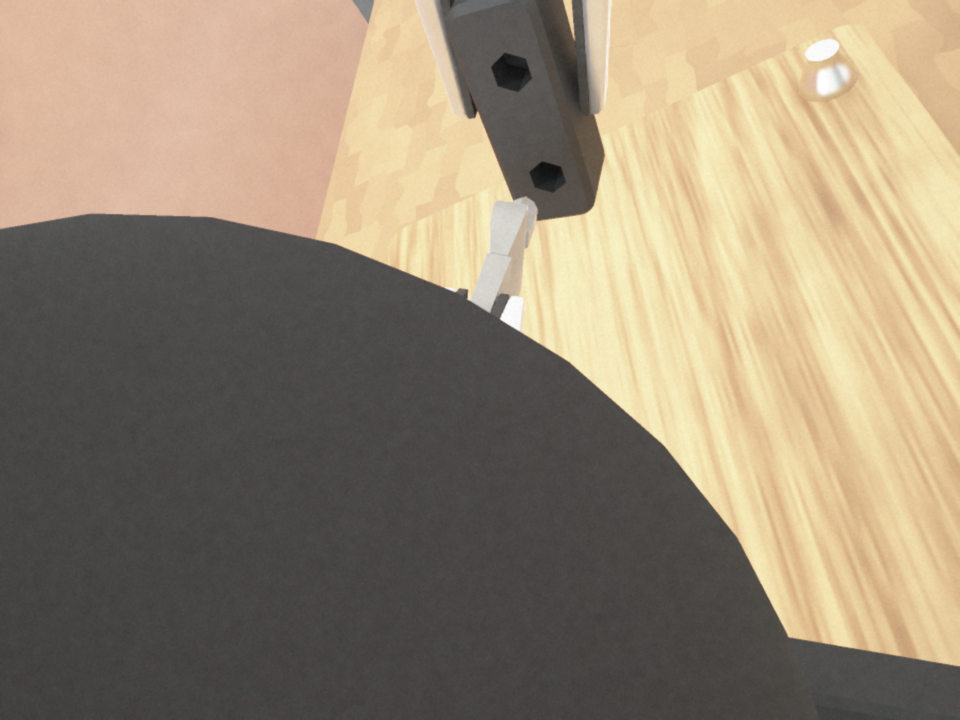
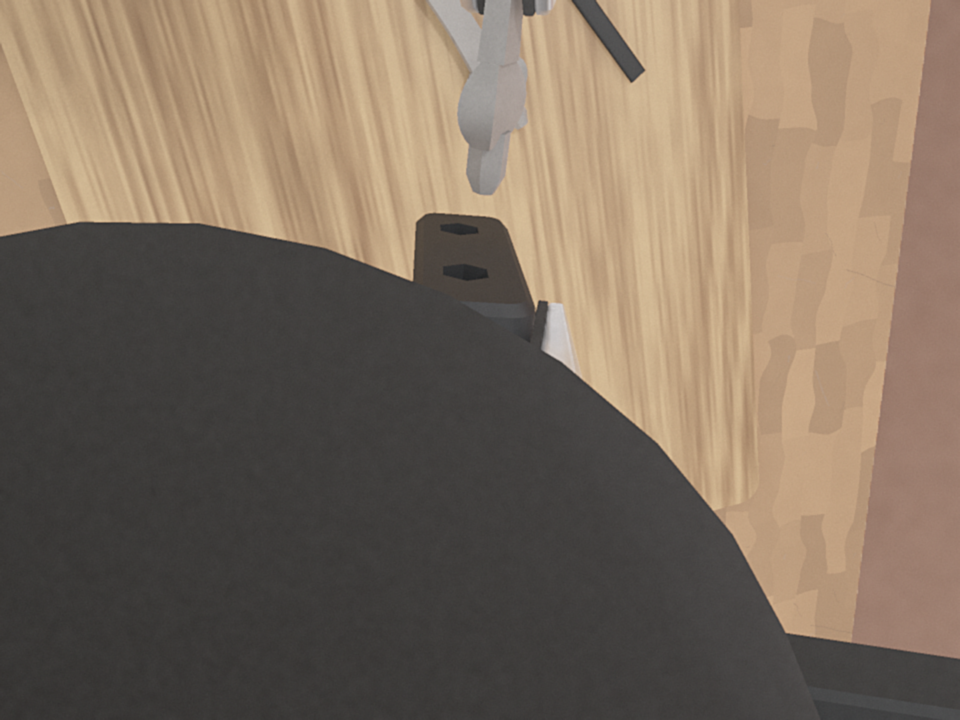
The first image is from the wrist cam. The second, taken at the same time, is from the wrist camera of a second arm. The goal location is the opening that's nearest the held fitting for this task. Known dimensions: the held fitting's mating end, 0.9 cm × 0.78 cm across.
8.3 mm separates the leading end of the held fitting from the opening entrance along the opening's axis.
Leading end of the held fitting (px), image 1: [525, 204]
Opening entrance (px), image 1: [547, 177]
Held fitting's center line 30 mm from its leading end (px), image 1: [495, 282]
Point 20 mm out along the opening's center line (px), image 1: [533, 227]
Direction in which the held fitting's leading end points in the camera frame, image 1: [0.26, -0.72, 0.65]
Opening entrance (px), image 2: [459, 228]
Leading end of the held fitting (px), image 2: [483, 192]
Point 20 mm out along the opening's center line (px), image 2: [466, 137]
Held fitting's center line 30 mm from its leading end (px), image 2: [500, 46]
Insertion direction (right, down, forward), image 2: [-0.09, 0.90, 0.44]
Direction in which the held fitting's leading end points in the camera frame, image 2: [-0.11, 0.87, 0.48]
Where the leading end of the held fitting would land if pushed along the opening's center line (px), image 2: [480, 228]
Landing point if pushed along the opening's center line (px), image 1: [531, 184]
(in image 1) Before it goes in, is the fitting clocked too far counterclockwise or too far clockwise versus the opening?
clockwise
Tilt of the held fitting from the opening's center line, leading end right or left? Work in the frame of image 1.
Right
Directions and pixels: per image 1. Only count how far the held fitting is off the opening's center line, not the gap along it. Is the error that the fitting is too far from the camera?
Yes
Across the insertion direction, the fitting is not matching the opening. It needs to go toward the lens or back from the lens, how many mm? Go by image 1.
Toward the lens, 3.6 mm.
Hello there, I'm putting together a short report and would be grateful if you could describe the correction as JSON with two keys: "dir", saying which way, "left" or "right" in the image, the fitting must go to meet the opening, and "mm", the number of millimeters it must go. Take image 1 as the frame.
{"dir": "right", "mm": 3.4}
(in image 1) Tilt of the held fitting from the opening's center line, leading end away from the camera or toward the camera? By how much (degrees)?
Away, 2.4°
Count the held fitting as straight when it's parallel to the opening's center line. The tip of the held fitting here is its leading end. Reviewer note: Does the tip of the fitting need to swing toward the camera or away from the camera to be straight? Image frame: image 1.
The tip needs to swing 2.4° toward the camera.
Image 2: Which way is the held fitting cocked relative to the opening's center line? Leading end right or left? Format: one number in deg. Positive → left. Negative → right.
1.2
